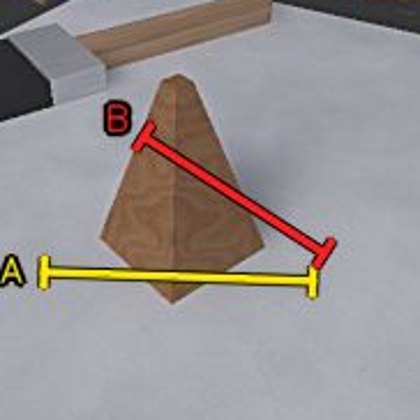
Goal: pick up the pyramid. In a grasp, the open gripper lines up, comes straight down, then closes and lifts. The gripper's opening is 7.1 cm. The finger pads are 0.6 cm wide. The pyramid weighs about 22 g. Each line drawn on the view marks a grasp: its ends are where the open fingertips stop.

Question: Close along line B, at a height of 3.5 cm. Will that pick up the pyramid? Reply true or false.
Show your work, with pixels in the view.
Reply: Open fingertips: (143, 136) and (324, 253)
Way in: clear.
The fingers overlap it by 2.5 cm from their tips.
Width at the pads: 1.9 cm
Once gripped, the pads press on it about 15° from head-on.
Weight: about 22 g
Center of mass: (180, 201), 0.2 cm horizontally from the middle of where it's gripped
The pads can hold that.
Answer: true
